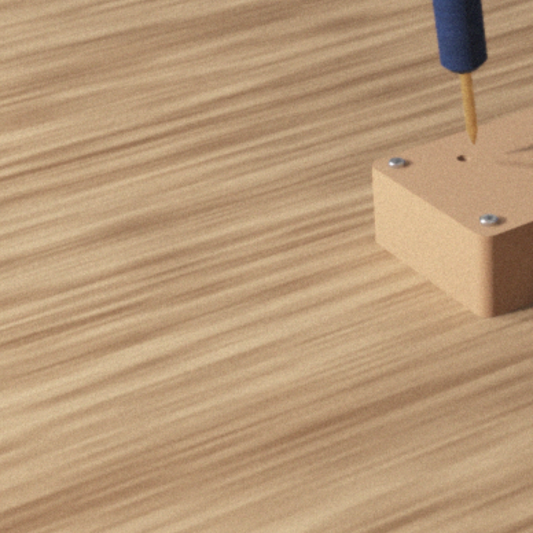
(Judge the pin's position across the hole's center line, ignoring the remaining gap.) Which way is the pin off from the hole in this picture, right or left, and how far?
Right, 2.6 mm
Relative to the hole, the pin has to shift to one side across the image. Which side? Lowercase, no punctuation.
left
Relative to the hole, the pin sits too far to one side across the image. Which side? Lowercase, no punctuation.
right
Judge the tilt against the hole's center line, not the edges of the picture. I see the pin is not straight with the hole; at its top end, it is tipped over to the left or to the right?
It is tipped to the left.
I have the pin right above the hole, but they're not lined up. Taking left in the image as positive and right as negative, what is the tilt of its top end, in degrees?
5°
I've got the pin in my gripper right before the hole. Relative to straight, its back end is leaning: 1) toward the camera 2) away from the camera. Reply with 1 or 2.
1
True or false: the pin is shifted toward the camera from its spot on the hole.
True
